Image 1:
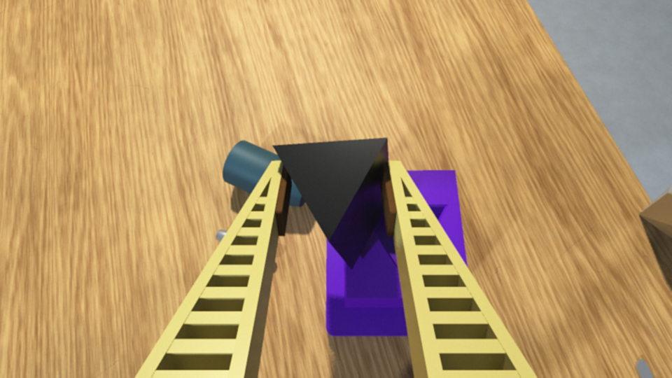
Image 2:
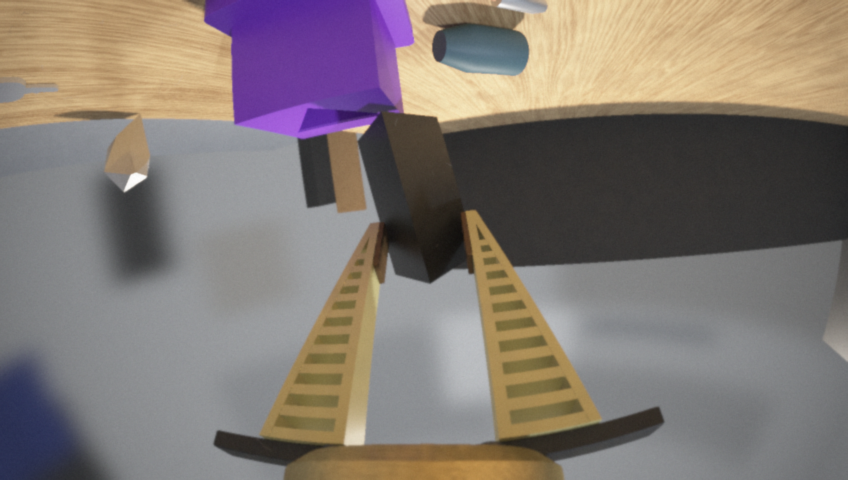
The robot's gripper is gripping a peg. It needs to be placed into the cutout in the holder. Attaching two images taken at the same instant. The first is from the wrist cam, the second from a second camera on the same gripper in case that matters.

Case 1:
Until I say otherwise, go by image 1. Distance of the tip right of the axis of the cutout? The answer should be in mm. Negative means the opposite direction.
-27
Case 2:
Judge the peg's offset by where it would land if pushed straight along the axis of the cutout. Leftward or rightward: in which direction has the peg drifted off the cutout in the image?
Leftward
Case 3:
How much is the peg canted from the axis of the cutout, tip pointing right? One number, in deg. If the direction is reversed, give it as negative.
7
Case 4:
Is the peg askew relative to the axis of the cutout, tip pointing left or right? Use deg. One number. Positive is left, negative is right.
-7
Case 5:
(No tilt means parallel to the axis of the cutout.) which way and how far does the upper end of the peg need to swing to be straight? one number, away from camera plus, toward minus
+6°
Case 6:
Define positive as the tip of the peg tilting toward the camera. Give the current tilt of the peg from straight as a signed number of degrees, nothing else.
-6
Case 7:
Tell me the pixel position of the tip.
[351, 222]
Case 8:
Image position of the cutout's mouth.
[404, 230]
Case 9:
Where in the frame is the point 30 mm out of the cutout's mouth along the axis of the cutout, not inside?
[414, 210]
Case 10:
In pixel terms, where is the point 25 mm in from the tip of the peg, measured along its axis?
[344, 208]
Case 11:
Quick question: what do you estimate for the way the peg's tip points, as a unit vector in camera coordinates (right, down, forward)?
[0.15, 0.32, 0.93]
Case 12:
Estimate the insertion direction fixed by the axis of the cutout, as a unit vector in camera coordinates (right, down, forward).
[0.00, 0.38, 0.92]
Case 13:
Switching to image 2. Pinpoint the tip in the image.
[392, 123]
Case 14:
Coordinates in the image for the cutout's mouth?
[331, 118]
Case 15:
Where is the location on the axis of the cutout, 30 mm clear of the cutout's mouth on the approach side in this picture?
[339, 182]
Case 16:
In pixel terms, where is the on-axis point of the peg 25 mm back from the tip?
[407, 176]
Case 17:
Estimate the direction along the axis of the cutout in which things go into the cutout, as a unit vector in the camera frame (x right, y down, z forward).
[-0.13, -0.97, -0.18]
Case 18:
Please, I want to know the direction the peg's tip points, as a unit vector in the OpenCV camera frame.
[-0.27, -0.96, -0.11]
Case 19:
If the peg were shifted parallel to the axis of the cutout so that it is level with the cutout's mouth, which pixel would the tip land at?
[390, 108]
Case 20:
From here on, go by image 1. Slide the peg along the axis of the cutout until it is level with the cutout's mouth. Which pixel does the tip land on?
[350, 226]
